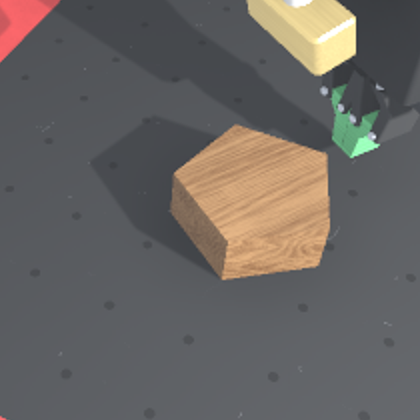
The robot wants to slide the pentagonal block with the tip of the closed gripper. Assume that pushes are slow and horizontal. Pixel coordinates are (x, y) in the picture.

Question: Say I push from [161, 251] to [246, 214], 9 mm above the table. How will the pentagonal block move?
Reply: It slides along with almost no turn.
